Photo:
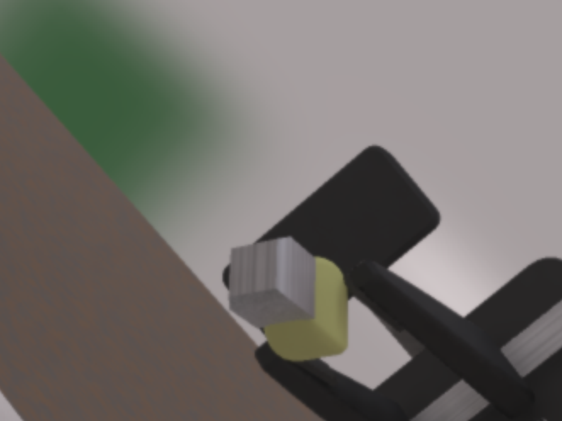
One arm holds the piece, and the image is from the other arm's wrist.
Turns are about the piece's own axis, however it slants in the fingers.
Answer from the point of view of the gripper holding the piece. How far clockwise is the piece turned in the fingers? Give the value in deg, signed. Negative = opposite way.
-32
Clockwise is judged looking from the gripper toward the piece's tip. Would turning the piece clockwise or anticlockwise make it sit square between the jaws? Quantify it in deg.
32° clockwise
